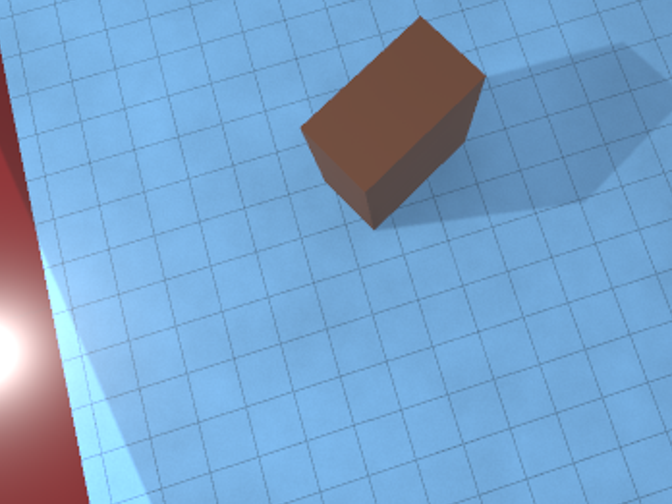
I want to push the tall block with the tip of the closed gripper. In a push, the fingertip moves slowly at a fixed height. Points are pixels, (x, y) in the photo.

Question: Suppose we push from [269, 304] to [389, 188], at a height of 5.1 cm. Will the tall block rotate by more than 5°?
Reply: Yes.
